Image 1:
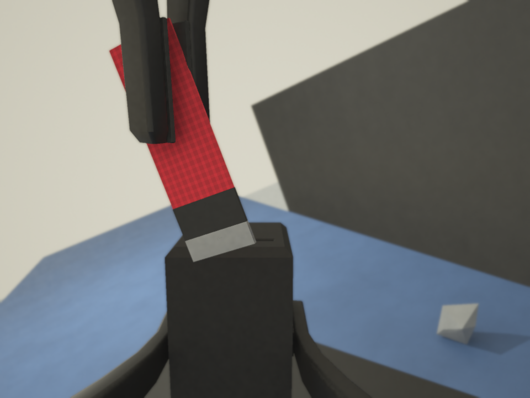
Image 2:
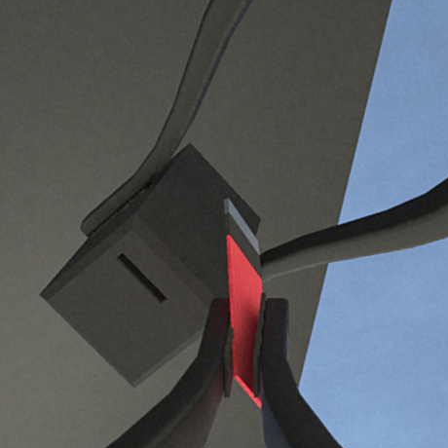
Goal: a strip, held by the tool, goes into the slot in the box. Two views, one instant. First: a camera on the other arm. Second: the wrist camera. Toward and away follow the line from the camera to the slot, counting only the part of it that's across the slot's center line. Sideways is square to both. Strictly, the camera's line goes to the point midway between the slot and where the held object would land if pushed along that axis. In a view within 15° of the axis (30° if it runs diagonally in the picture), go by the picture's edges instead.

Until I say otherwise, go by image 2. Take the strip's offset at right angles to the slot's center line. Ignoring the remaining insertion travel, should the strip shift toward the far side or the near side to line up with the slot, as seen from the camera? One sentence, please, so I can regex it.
It should shift toward the far side.
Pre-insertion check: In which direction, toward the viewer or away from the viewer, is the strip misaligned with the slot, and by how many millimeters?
Toward the viewer, 23.2 mm
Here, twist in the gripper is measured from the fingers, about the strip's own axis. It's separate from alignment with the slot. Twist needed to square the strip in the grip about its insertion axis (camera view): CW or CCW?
CW
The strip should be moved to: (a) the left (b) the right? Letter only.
a
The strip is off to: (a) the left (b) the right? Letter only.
b
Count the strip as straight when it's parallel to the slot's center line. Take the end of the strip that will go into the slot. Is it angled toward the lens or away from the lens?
Toward the lens
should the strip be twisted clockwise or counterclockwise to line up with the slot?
counterclockwise
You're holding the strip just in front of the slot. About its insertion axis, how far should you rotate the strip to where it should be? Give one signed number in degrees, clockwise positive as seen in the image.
-16°
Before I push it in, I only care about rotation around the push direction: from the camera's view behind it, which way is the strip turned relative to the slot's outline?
Clockwise
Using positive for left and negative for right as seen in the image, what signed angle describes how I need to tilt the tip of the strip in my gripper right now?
-18°
